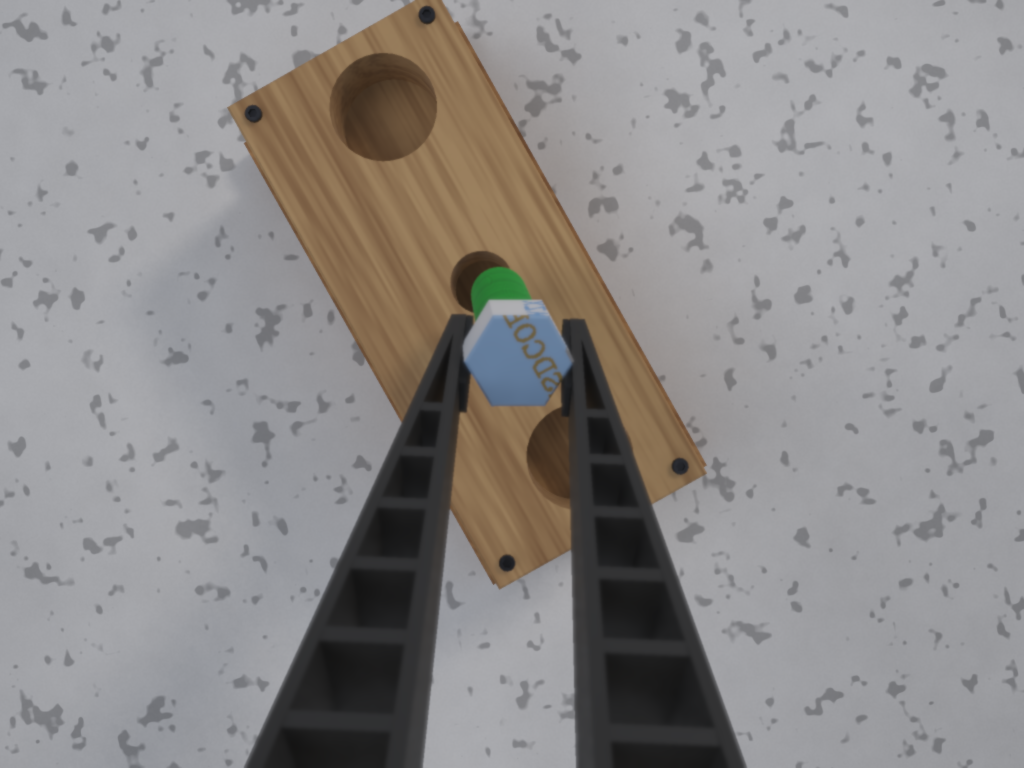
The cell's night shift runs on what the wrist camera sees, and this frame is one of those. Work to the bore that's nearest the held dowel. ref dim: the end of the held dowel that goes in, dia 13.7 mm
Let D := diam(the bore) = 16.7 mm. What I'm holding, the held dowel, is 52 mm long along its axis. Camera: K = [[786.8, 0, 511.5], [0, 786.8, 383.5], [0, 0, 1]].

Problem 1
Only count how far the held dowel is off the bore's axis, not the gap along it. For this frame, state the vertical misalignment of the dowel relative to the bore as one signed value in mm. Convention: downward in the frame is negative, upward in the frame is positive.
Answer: -4.7 mm
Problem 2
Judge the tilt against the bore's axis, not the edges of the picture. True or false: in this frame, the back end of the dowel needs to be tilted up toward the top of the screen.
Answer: True
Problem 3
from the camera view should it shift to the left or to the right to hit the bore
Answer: to the left
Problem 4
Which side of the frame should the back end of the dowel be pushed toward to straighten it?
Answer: Left
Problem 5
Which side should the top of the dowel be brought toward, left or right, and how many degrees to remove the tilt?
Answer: Left, 5.4°
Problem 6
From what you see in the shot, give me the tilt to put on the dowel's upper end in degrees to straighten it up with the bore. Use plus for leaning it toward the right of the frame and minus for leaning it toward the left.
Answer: -5.4°
